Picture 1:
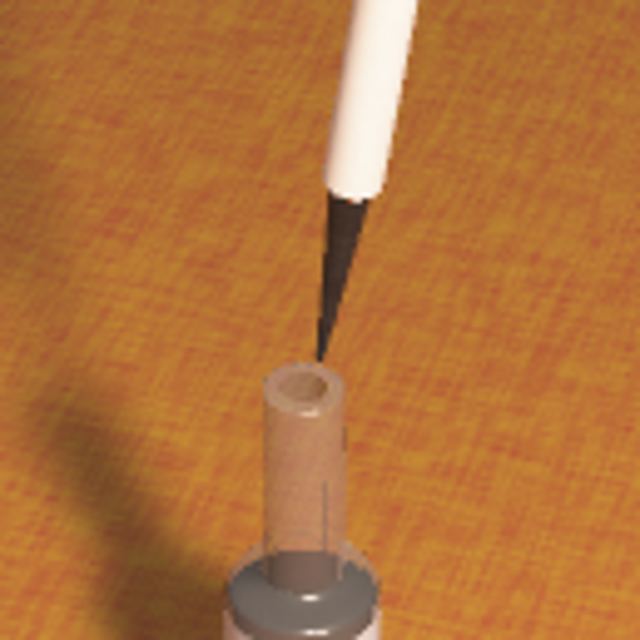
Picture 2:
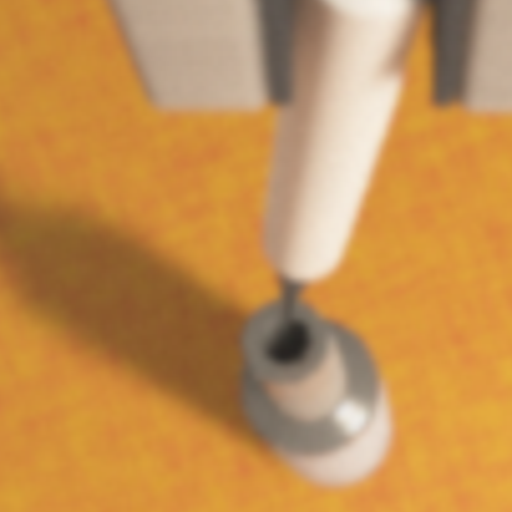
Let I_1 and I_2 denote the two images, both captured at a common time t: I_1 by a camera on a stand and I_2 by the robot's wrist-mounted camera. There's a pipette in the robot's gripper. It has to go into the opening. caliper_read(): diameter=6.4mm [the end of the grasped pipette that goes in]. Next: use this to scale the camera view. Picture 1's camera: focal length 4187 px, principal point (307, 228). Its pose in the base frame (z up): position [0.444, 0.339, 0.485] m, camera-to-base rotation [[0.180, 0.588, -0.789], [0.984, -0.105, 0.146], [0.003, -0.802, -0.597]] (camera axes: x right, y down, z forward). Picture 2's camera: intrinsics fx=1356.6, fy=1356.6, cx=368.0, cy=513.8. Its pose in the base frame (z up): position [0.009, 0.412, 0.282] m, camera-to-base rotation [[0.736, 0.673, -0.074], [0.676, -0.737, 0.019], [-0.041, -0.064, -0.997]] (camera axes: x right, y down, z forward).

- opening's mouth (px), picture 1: (303, 387)
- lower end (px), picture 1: (319, 359)
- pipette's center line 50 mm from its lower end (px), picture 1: (366, 100)
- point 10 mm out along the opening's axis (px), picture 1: (303, 333)
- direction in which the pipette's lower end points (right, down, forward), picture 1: [-0.13, 0.74, 0.66]
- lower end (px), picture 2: (285, 310)
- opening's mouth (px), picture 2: (285, 340)
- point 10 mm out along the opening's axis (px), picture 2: (277, 326)
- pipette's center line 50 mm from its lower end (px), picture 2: (311, 199)
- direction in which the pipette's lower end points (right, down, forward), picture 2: [-0.11, 0.07, 0.99]
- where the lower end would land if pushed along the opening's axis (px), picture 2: (288, 315)
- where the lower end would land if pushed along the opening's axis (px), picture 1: (319, 375)
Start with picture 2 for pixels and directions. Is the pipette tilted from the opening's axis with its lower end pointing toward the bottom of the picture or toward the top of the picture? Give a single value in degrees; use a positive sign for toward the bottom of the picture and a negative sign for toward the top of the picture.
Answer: 0
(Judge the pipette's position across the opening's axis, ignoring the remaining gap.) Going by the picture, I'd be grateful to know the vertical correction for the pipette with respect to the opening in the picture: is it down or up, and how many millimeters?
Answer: Down, 4 mm
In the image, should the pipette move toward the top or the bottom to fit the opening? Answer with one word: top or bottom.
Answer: bottom
